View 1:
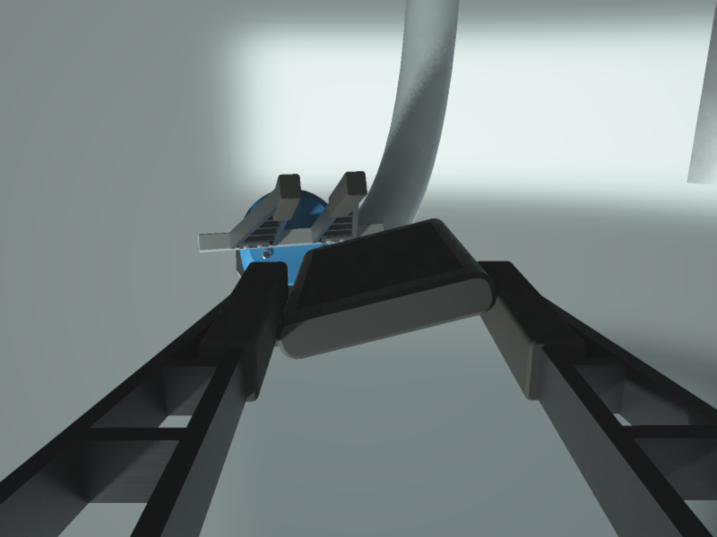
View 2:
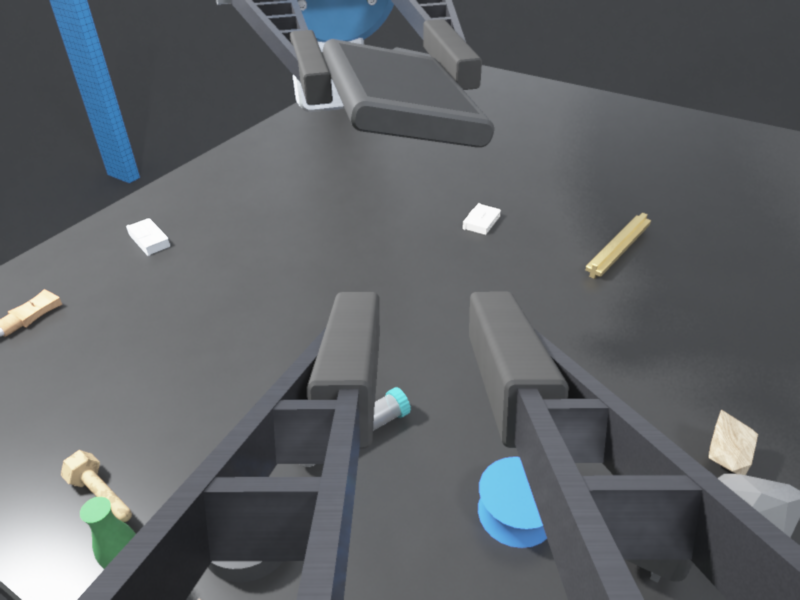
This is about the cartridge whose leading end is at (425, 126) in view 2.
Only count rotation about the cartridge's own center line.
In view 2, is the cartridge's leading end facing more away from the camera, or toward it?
toward
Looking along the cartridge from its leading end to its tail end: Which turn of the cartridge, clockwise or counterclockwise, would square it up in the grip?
counterclockwise
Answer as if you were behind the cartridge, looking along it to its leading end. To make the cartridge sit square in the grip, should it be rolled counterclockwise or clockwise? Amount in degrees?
14.5 deg clockwise
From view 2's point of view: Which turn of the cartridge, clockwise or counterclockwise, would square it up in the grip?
counterclockwise
